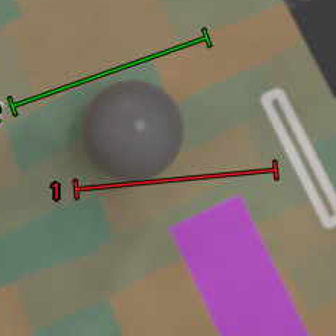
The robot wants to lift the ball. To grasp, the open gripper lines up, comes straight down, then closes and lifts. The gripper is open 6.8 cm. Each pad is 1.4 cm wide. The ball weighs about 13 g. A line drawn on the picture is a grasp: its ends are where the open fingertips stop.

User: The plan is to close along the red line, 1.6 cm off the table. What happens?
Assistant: A finger catches its edge, and pushes it aside.
